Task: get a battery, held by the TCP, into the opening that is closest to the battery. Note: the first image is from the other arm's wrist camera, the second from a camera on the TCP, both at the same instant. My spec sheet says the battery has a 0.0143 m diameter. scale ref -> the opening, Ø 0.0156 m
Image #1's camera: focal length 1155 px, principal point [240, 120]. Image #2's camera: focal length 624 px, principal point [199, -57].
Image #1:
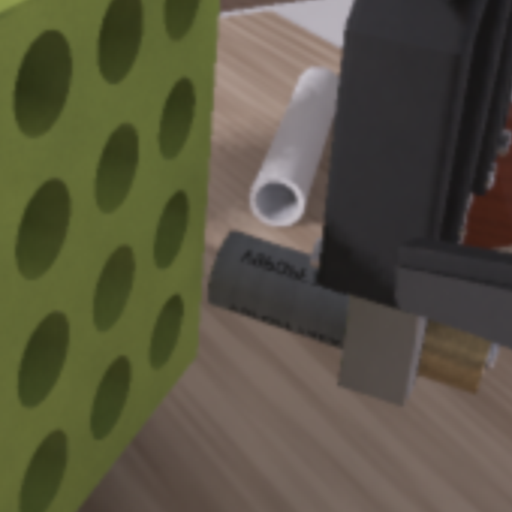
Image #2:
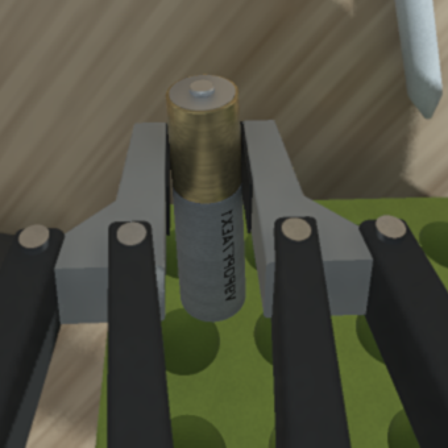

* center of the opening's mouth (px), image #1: [171, 230]
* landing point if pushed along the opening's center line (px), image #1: [157, 249]
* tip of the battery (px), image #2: [213, 294]
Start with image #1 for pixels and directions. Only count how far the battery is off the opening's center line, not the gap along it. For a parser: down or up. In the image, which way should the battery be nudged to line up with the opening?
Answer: up
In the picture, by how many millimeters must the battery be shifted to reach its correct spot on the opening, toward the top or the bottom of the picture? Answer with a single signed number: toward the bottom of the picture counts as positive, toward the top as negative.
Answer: -4 mm
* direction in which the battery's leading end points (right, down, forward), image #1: [-0.93, -0.28, 0.24]
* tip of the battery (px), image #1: [220, 266]
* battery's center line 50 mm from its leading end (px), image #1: [488, 355]
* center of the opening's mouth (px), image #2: [185, 340]
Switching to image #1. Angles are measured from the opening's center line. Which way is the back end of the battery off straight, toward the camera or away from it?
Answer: Away from the camera, by 5°.
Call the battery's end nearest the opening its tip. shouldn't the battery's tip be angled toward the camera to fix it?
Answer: no
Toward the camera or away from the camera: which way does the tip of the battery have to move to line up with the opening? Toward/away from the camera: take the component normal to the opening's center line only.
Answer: away
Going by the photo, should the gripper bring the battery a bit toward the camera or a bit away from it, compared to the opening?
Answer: A bit away from the camera, 5 mm.
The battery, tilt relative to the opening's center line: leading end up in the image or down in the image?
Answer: up
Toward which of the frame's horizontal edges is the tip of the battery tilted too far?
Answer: Toward the top edge
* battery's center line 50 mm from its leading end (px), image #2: [202, 91]
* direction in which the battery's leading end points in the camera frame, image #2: [0.05, 0.95, 0.30]
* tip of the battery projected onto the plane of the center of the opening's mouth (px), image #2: [212, 334]
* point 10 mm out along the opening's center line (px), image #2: [184, 308]
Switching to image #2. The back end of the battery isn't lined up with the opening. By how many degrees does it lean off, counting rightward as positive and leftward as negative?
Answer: -3°
